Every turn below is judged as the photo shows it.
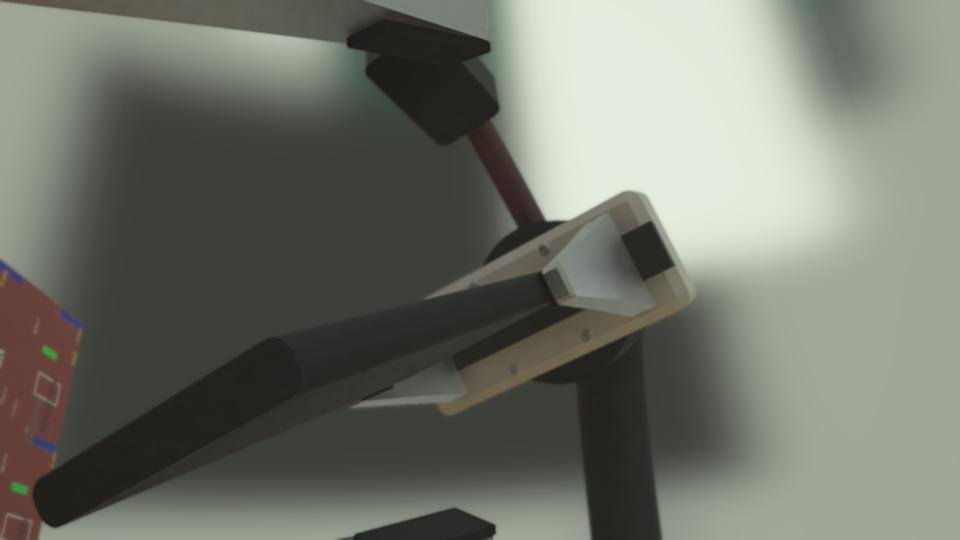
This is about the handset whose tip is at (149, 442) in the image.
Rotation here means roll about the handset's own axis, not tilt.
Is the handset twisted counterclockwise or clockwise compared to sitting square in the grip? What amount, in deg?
1° counterclockwise
